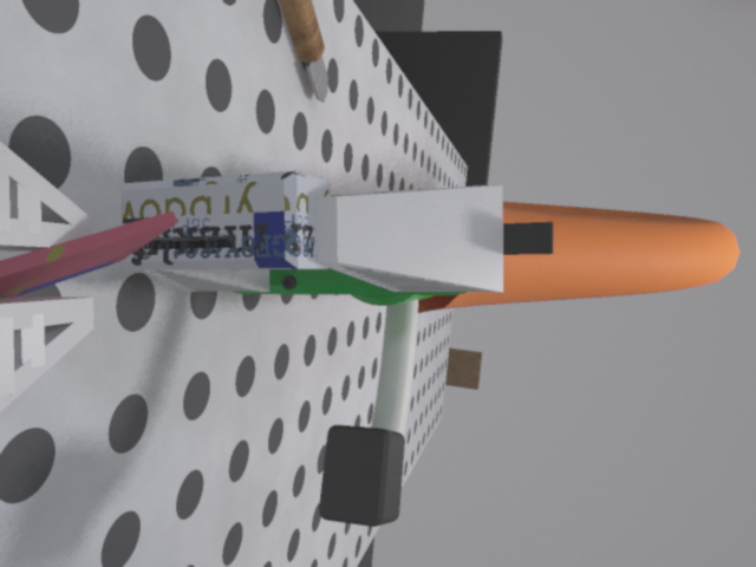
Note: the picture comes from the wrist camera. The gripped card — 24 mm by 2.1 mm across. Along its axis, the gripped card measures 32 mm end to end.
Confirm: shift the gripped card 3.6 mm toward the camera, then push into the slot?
Not yet. That move goes the wrong way. Swing the gripped card's tail end 20° up in the image and 17° toward the camera, pivoting on its leading end. Roll it 19° clockwise, as seen from its tail end. Move the gripped card 3.6 mm away from the camera. Then guide it straight in.
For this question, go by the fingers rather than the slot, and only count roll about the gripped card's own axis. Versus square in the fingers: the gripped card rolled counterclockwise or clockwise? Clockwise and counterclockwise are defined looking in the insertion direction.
Counterclockwise
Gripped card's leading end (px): (144, 238)
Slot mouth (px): (183, 242)
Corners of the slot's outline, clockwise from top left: (135, 238), (234, 234), (234, 247), (135, 250)
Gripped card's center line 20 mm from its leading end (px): (32, 273)
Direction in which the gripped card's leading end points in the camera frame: [0.58, -0.34, 0.74]
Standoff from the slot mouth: 15.6 mm
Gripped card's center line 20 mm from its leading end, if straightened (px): (50, 231)
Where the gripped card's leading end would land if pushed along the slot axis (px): (198, 241)
